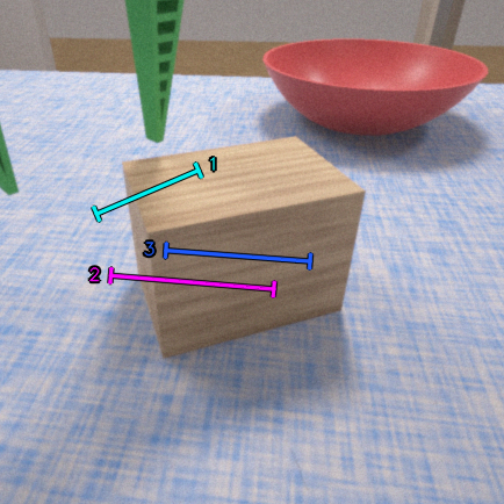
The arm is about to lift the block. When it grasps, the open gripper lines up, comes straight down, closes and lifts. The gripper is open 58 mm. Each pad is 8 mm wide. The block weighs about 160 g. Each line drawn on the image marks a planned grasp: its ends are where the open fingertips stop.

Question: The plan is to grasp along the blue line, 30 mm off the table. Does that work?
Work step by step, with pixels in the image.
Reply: Open fingertips: (165, 250) and (310, 261)
Way in: a finger hits the block at (148, 192).
Answer: No.
